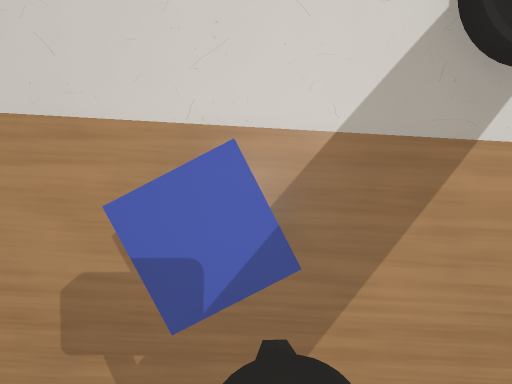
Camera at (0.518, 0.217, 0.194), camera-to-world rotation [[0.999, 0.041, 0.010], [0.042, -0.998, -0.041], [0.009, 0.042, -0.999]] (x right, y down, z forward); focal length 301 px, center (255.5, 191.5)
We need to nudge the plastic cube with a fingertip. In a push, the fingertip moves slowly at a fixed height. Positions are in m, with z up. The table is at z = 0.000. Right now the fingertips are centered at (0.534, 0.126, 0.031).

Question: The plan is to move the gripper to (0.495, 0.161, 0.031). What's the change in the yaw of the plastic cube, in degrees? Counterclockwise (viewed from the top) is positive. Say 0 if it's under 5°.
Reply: -18

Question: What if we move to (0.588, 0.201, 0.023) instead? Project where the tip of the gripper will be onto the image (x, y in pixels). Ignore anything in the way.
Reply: (373, 212)
